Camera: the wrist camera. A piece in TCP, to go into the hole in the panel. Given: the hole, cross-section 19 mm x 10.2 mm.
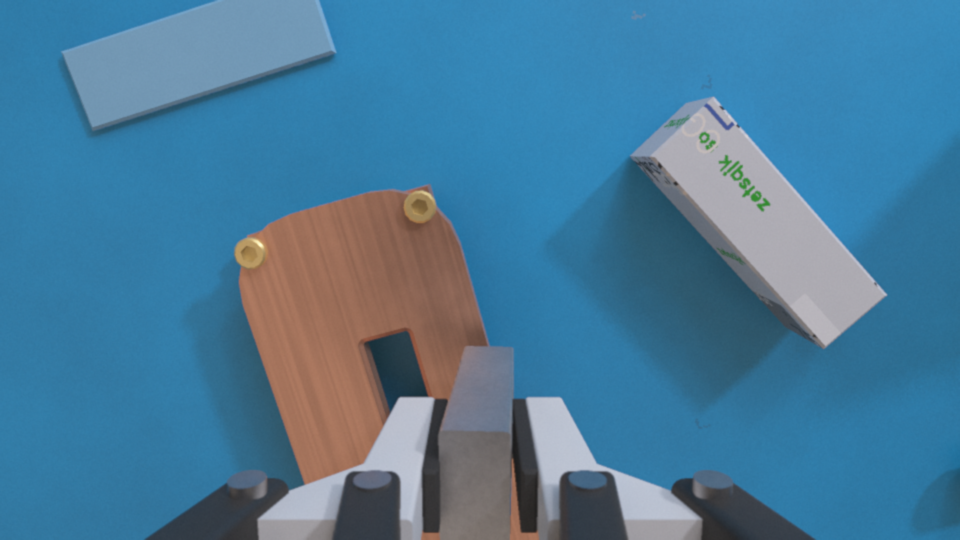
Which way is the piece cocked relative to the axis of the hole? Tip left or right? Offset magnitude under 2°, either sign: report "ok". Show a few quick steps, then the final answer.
Tip at [488, 391]
30 mm back along its center line: [479, 459]
If it were straight, that would be at [490, 460]
The difference has a component of 11.5 px left
At about 6.42 px/mm, that's 11.5 / 6.42 = 1.8 mm
Its back end leans asin(1.8 / 30) = 3° that way, so its tip points right
So: right
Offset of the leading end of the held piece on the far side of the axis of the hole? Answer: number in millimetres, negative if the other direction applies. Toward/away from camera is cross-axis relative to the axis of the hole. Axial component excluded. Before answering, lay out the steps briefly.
Tip at [488, 391], hole at [397, 378]
Gap along the axis ≈ 8.9 mm
Pushed straight in, it lands at [488, 376]
Its miss has a component of 16.6 px toward the camera
Scale that way ≈ 4.47 px/mm
Offset = 16.6 / 4.47 = 3.7 mm
So: -3.7
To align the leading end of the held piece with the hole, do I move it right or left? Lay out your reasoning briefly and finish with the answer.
Tip at [488, 391], hole at [397, 378]
Gap along the axis ≈ 8.9 mm
Pushed straight in, it lands at [488, 376]
Its miss has a component of 88.8 px right
Scale that way ≈ 4.68 px/mm
Offset = 88.8 / 4.68 = 19.0 mm
So: left
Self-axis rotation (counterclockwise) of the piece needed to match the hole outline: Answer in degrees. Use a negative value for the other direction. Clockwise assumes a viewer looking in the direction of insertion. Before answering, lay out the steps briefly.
Across its tip, its midline runs from [463, 391] to [513, 392]
Matched to the hole, that would run from [464, 397] to [512, 385]
So it's rolled about 15° clockwise
So: 15
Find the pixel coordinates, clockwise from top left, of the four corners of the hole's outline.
[361, 343], [407, 331], [432, 413], [387, 425]
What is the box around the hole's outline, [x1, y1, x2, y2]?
[361, 331, 432, 425]
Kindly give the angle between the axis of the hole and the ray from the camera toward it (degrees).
21°
